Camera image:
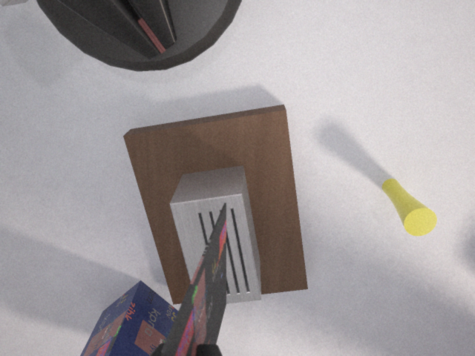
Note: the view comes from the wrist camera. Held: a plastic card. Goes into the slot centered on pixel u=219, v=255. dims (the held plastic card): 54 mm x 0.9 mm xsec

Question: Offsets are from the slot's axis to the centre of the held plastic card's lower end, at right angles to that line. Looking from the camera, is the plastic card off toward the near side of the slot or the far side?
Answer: Near side
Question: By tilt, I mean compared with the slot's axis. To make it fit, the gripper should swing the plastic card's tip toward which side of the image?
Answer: Left
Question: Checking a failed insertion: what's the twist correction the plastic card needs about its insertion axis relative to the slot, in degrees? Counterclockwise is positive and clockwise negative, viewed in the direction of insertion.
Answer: 10.0°
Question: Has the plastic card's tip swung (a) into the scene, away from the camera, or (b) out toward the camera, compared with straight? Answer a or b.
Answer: a
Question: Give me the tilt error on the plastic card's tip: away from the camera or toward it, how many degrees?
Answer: Away from the camera, 2.2°
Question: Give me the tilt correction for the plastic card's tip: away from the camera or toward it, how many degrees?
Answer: Toward the camera, 2.2°
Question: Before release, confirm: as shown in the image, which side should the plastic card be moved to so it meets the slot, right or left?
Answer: Left
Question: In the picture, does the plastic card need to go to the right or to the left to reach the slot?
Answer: It needs to go to the left.
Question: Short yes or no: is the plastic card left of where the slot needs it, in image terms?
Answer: No
